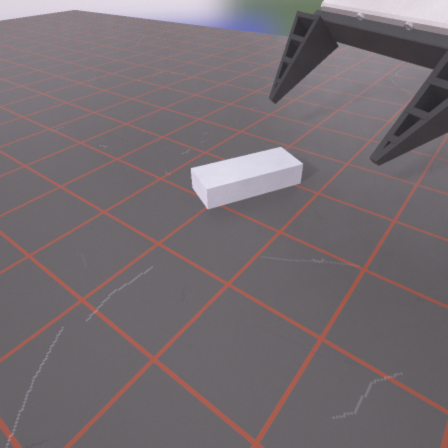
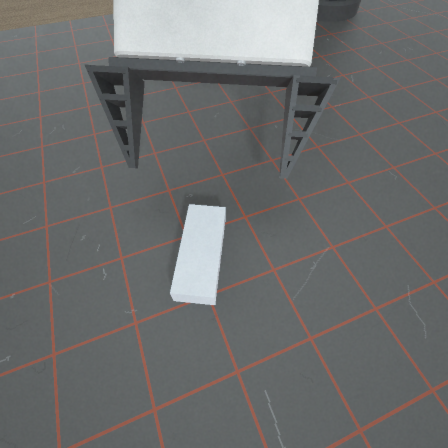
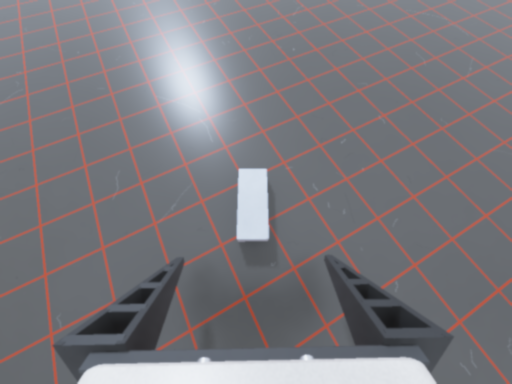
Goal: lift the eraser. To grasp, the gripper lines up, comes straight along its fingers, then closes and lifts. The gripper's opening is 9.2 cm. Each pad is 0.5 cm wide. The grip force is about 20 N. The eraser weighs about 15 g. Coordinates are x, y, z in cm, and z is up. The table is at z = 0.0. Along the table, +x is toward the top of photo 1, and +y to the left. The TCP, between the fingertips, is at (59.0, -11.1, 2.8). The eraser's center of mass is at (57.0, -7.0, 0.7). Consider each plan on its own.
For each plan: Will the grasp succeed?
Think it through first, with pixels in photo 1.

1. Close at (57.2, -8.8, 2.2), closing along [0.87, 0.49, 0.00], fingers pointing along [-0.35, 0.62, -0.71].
Open fingertips: (236, 121) and (337, 187)
Their height above the table: 2.2 cm
Way in: clear.
Between the pads: nothing. They close 1.1 cm to the side of it.
Answer: No

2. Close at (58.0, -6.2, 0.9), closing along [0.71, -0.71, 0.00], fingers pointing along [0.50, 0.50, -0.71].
Open fingertips: (172, 196) and (279, 140)
Their height above the table: 0.9 cm
Way in: clear.
The fingers overlap it by 0.9 cm from their tips.
They meet a corner or a slope.
That's too steep for friction to hold.
Answer: No

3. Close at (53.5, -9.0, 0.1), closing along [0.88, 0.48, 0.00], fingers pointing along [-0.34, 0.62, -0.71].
Open fingertips: (242, 178) and (354, 277)
Their height above the table: 0.1 cm
Way in: a finger hits the eraser at (263, 156).
Answer: No

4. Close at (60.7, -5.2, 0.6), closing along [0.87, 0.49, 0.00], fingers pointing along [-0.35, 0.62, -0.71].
Open fingertips: (188, 125) and (255, 179)
Their height above the table: 0.6 cm
Way in: a finger hits the eraser at (270, 164).
Answer: No
